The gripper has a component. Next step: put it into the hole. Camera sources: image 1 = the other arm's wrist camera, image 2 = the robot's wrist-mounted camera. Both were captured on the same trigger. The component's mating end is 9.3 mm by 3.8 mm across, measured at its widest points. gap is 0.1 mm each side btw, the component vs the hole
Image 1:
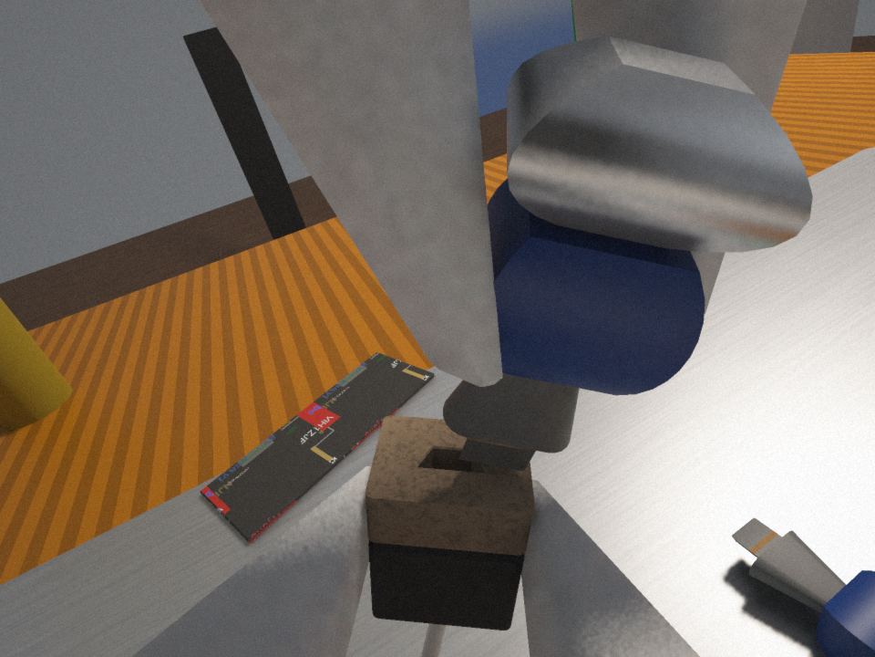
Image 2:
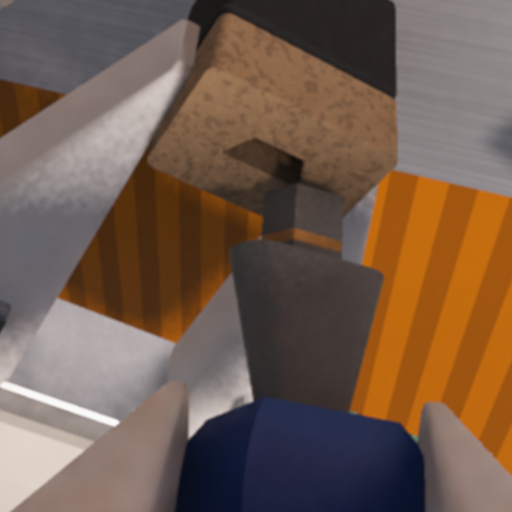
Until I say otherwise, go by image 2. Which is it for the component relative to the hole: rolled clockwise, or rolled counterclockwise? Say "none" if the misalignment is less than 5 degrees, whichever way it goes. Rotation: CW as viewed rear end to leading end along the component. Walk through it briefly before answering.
Across its leading end, its midline runs from [274, 184] to [346, 206]
Matched to the hole, that would run from [274, 184] to [346, 206]
So it's rolled about 0°
=> none
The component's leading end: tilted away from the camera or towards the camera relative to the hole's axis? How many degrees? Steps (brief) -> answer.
If it were straight, the component would be seen about 47° from end-on
It's seen about 63° from end-on
Its rear end leans 63 - 47 = 16° away from the camera, so its leading end points towards the camera
=> Towards, 16 degrees
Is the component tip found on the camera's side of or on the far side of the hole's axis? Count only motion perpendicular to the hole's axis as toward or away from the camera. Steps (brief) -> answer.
Image 2: leading end at [311, 196], hole at [269, 161]
Image 1: leading end at [491, 454], hole at [452, 458]
Let g be the gap along the axis, d the offset away from image 2's camera, and s the offset to the right in image 2
s ≈ 4.8 mm
In image 2 it looks 3.0 mm out along the axis: 0.71 g + 0.7 d - 0.03 s = 3.0
In image 1 it looks 1.0 mm out along the axis: 0.7 g - 0.64 d + 0.31 s = 1.0
Solving: g = 1.8 mm, d = 2.7 mm
=> Far side
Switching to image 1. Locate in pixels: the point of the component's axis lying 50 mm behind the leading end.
[663, 93]
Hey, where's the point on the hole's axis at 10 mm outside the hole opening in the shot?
[455, 404]
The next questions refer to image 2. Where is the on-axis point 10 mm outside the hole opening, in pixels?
[259, 233]
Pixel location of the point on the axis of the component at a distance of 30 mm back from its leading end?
[297, 492]
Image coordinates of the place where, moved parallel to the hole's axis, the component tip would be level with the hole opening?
[312, 184]
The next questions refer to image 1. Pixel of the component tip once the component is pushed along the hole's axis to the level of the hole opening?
[490, 463]
